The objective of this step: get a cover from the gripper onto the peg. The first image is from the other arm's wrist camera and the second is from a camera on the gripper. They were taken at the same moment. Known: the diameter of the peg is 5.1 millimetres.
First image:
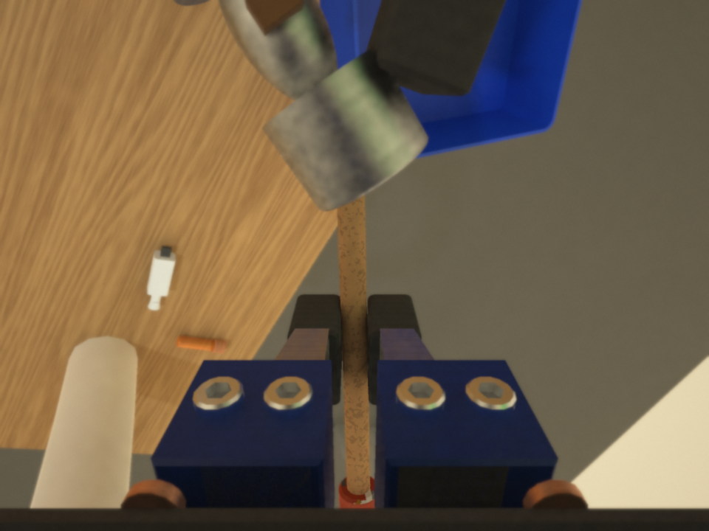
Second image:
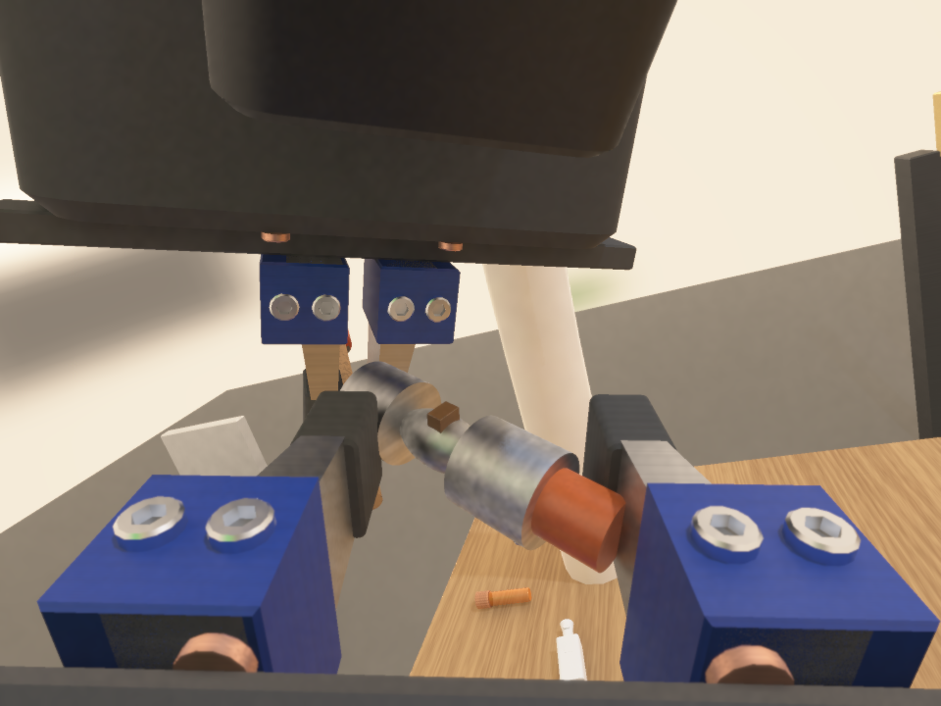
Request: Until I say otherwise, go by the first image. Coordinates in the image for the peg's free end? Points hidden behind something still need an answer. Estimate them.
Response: (350, 189)

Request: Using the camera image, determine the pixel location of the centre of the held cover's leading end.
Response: (372, 174)

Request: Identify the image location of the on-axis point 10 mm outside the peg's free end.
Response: (348, 131)

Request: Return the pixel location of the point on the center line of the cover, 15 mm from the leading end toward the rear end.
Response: (294, 50)

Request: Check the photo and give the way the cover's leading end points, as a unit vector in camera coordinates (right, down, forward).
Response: [0.55, 0.77, 0.32]

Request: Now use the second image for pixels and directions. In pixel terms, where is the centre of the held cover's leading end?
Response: (367, 400)

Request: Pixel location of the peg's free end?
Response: (370, 501)

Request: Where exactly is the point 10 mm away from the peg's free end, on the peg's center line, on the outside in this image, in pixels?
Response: (378, 539)

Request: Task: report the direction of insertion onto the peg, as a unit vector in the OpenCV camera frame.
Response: [-0.30, -0.50, 0.81]

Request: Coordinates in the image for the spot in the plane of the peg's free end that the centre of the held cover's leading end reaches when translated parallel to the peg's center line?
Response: (364, 387)

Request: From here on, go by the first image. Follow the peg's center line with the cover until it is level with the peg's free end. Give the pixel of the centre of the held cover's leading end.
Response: (373, 209)

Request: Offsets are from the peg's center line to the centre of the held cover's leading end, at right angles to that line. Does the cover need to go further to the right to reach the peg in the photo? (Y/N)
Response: N

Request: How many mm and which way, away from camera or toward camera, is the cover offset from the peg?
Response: 28 mm toward the camera.

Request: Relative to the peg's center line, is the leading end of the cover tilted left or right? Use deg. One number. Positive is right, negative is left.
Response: +31.6

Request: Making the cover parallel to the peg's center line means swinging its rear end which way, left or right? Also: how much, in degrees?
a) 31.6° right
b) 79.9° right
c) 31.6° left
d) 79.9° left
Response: a

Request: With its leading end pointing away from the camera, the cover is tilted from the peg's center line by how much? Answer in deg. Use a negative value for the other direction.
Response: +8.0

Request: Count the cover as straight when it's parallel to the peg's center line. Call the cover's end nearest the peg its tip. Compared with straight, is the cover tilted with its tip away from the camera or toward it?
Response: It's tilted with its tip away from the camera.
